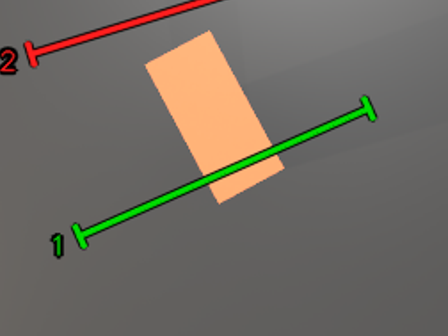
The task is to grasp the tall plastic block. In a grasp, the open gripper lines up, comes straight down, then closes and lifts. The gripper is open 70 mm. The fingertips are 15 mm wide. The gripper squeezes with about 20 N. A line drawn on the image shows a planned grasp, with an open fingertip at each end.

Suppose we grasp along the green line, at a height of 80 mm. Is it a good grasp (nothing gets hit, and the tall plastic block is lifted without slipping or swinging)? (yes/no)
yes
